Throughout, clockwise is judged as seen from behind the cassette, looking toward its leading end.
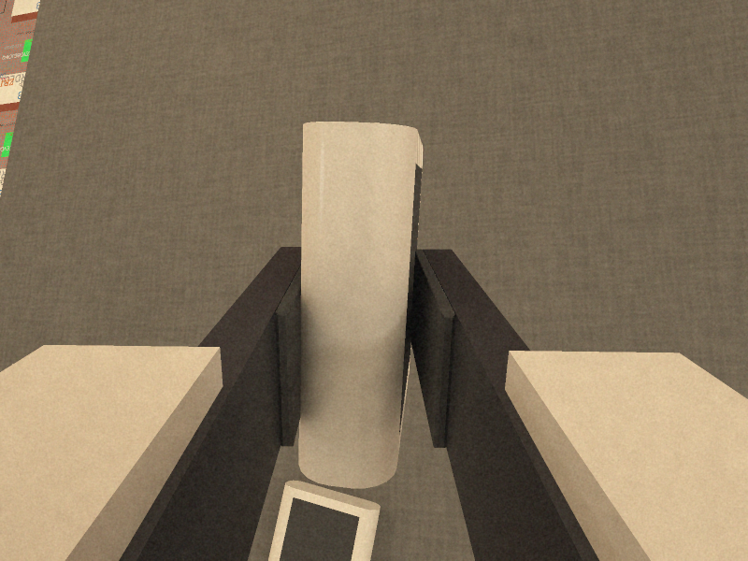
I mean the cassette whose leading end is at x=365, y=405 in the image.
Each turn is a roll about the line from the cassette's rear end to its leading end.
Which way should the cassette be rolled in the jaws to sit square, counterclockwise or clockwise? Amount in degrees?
Counterclockwise, 8°
